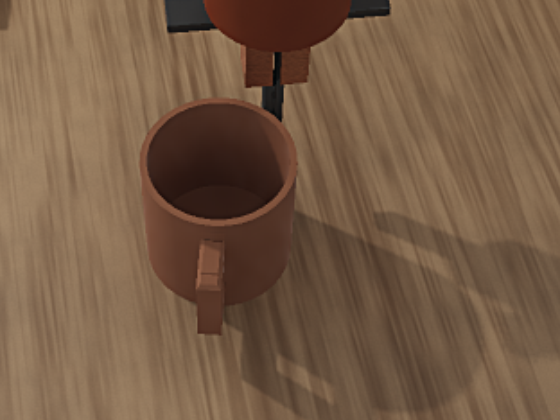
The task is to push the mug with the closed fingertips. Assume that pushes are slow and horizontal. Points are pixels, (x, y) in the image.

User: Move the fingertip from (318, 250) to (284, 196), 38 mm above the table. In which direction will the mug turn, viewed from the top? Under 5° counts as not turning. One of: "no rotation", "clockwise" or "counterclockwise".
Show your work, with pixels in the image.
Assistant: In the image, it goes mostly up.
The center of mass is at (218, 219). Projected to the push's height, it's at (217, 214).
The push's line passes right of the center of mass.
Pushing up, right of the center of mass, turns it counterclockwise.
Answer: counterclockwise
